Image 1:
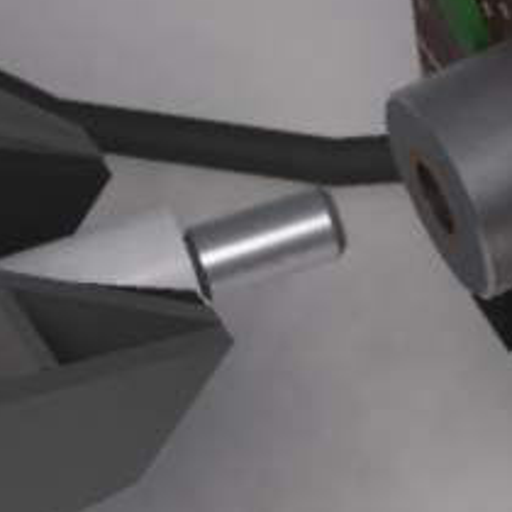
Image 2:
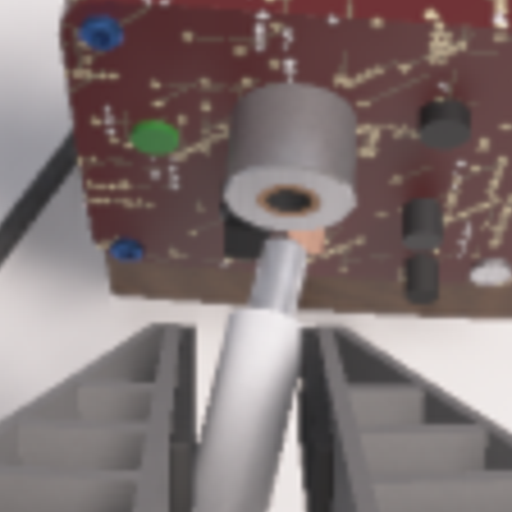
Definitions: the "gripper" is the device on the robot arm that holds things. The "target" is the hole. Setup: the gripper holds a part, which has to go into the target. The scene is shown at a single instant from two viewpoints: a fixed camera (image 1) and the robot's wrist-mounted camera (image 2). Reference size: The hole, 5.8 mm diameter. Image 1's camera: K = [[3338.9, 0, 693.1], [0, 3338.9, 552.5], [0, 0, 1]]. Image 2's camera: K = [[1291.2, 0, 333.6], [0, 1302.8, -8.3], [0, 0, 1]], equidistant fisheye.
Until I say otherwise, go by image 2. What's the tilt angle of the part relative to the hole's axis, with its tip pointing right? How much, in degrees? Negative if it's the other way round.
8.6
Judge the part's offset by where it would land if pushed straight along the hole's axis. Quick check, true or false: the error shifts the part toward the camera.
True
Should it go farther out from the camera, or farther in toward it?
Farther out from the camera, 2.8 mm.
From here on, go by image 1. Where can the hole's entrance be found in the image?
x=435, y=198
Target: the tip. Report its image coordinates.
x=337, y=219
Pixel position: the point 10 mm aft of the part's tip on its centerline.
x=202, y=263
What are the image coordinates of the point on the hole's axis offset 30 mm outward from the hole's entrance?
x=55, y=376
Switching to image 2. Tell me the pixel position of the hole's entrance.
x=289, y=201
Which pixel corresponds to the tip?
x=286, y=244
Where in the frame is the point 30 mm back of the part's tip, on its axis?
x=232, y=481
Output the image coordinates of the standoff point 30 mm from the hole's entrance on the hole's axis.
x=276, y=430
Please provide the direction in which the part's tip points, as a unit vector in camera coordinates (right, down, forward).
[0.18, -0.76, 0.63]
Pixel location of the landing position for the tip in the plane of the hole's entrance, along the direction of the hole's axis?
x=289, y=189
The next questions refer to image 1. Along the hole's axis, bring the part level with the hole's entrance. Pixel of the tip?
x=432, y=175
